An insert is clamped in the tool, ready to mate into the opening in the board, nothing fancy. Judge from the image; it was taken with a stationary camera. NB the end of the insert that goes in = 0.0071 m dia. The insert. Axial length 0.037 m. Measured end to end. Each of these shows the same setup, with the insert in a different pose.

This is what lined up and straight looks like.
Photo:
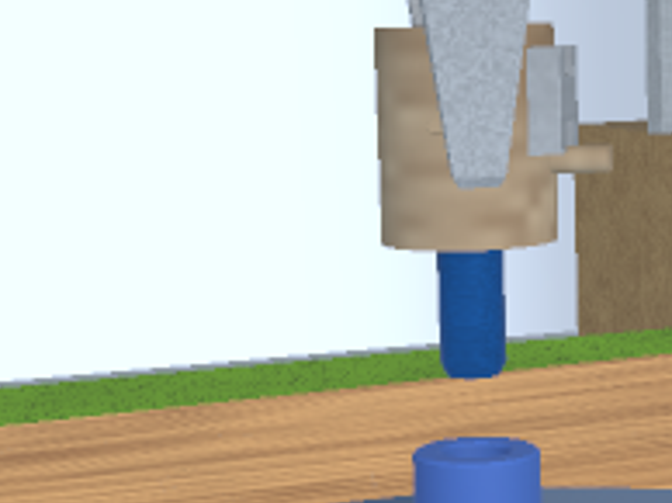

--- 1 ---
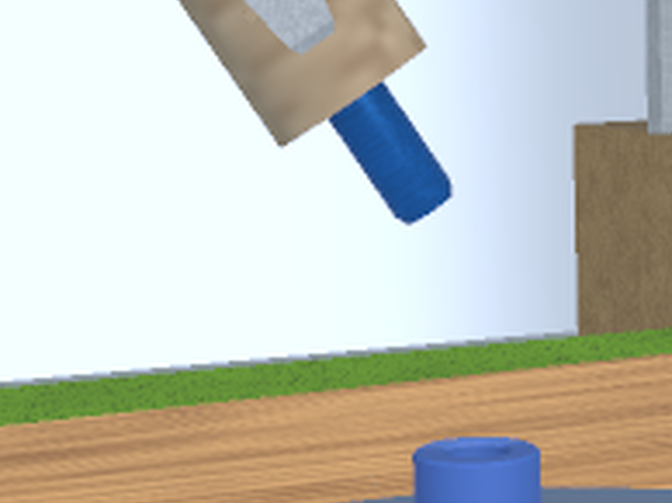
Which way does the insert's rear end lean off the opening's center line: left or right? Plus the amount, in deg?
Left, 32 degrees
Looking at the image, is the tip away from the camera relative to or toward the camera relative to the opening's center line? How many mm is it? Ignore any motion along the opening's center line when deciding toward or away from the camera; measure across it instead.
Toward, 0.1 mm
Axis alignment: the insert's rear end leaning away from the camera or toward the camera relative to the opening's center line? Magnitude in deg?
Toward, 2 degrees
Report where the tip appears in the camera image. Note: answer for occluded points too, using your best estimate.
(430, 209)

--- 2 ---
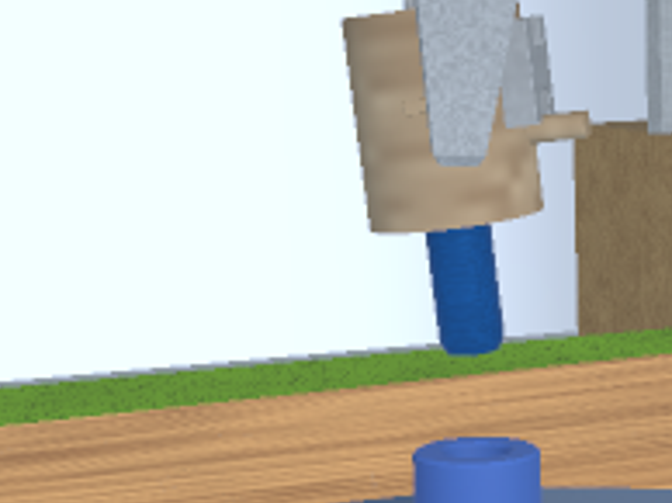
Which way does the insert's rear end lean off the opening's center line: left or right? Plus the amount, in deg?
Left, 6 degrees
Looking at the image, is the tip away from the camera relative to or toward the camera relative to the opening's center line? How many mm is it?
Away, 1.9 mm
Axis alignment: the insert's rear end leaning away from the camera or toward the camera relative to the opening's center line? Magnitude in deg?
0 degrees
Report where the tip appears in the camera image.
(473, 350)

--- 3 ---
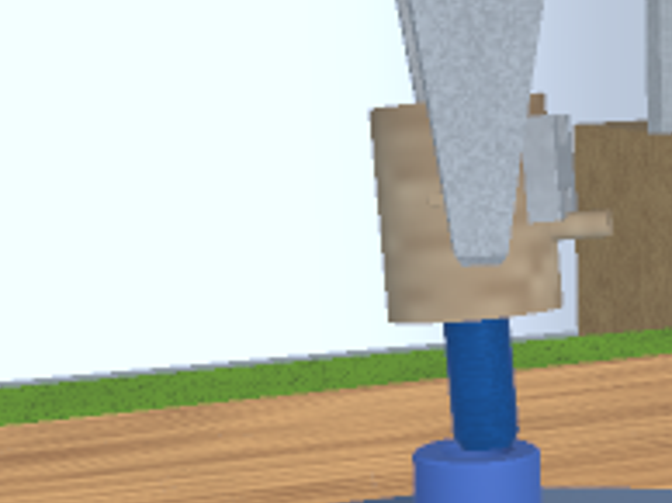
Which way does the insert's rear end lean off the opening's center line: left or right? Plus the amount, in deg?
Left, 3 degrees
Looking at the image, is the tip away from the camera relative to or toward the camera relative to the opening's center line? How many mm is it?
Toward, 0.5 mm
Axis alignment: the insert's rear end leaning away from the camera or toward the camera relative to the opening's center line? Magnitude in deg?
Away, 4 degrees
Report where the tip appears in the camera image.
(487, 446)

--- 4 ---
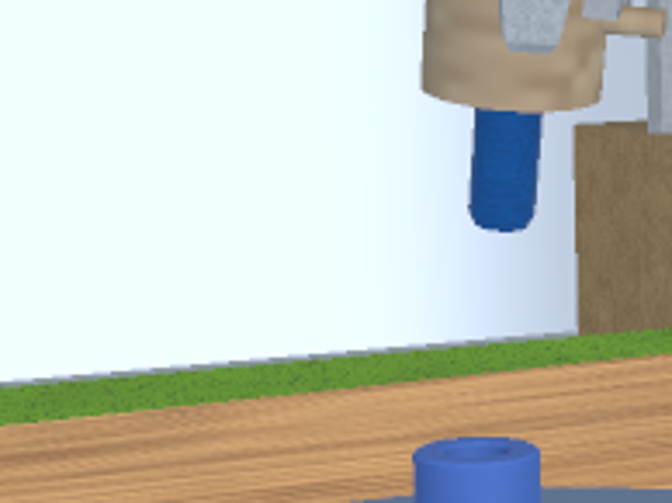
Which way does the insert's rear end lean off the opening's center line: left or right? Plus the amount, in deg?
Right, 6 degrees
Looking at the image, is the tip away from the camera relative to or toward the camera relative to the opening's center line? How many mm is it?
Away, 0.4 mm
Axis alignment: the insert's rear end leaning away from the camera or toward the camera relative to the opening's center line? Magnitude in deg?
Toward, 10 degrees
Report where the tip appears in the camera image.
(500, 224)

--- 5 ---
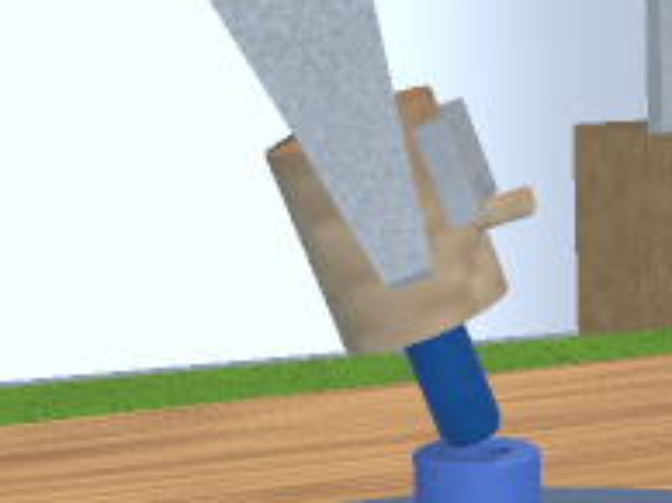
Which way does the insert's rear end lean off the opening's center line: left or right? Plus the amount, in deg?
Left, 19 degrees
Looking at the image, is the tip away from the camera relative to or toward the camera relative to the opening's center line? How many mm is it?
Away, 1.6 mm
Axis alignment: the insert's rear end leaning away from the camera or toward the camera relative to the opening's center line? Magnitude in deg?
Toward, 6 degrees
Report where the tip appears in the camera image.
(474, 436)

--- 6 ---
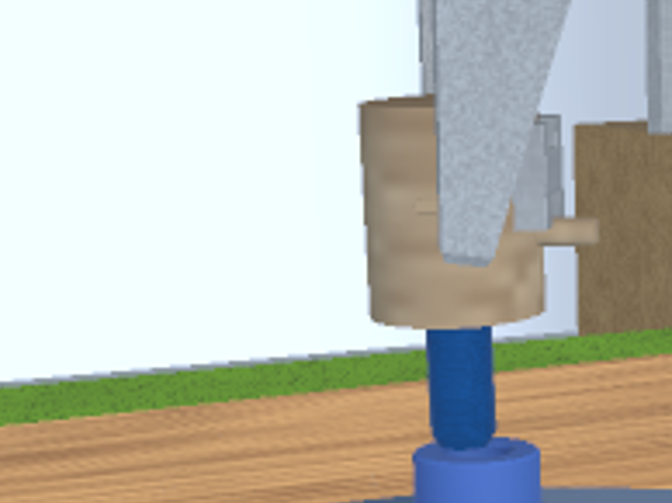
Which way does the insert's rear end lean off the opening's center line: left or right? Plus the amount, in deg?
Left, 1 degree
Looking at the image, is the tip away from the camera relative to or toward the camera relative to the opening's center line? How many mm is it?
0.0 mm
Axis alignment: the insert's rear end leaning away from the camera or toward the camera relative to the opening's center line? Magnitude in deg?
Toward, 2 degrees
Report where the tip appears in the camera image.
(464, 443)
